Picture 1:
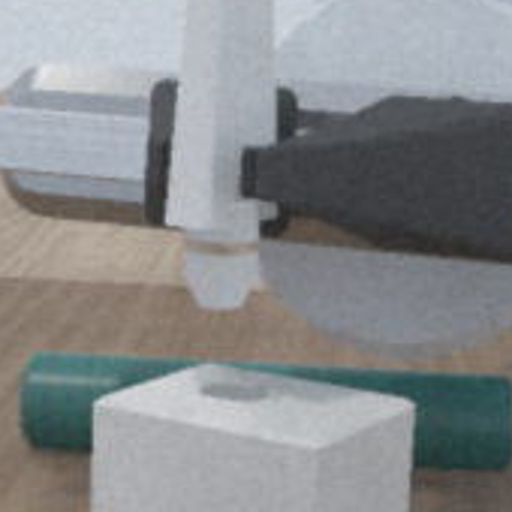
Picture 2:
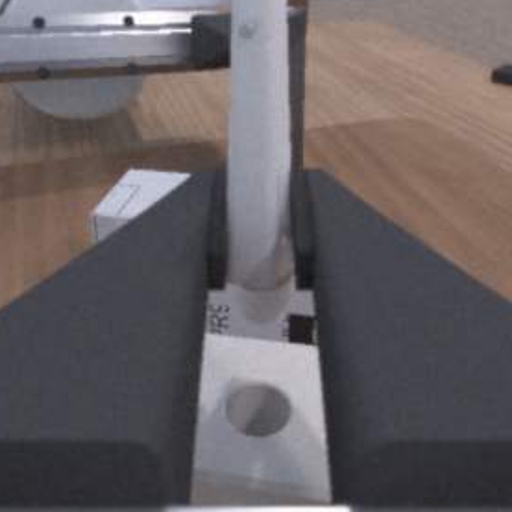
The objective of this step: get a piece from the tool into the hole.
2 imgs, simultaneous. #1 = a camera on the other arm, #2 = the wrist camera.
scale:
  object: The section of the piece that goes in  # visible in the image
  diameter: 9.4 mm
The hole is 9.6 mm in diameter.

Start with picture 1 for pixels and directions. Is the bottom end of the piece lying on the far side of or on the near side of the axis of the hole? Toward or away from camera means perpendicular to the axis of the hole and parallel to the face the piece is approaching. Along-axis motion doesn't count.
Near side
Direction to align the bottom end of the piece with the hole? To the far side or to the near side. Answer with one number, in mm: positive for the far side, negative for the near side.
+5.0
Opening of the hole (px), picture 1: (235, 390)
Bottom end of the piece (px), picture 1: (219, 304)
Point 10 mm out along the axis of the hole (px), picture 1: (237, 317)
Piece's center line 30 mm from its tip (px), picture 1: (228, 68)
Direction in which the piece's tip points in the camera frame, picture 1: [-0.05, 0.97, 0.24]
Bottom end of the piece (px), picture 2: (261, 311)
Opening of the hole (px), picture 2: (258, 407)
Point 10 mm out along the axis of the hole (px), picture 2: (258, 353)
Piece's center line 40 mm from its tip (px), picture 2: (260, 44)
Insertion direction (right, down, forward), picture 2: [0.00, 0.93, 0.37]
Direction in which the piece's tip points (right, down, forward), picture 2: [0.00, 0.93, 0.37]
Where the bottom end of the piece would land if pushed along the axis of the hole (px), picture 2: (261, 378)
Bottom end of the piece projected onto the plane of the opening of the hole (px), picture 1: (216, 399)
